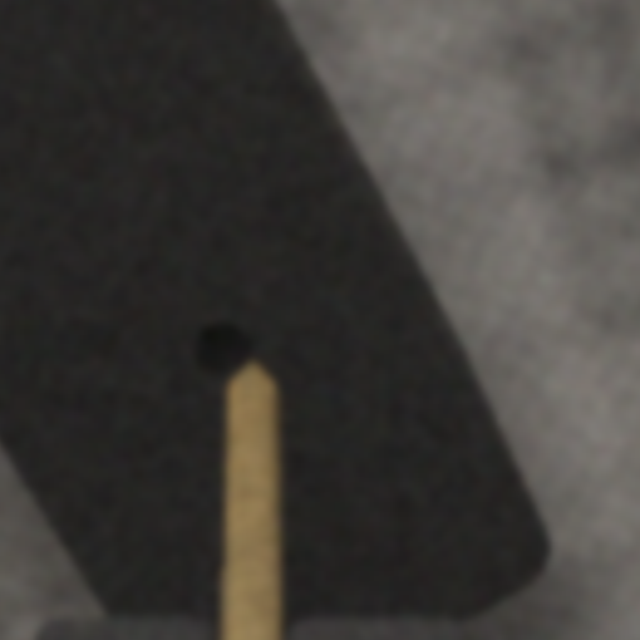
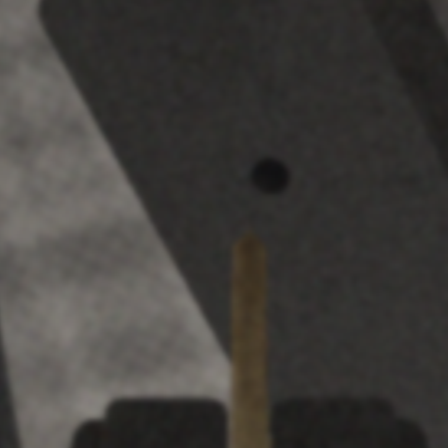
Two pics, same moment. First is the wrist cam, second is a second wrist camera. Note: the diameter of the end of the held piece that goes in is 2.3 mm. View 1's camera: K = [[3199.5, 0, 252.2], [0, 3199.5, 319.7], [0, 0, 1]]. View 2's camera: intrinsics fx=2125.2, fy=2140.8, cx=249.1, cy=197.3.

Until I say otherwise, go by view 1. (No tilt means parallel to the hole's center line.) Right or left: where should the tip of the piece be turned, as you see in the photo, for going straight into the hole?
left
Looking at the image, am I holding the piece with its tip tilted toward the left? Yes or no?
No
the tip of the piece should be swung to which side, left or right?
left
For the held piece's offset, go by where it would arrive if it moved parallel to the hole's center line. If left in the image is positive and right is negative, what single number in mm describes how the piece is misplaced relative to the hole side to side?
-1.2 mm
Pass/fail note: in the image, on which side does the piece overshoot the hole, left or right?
Right
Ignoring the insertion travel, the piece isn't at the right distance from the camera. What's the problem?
It's too close to the camera.
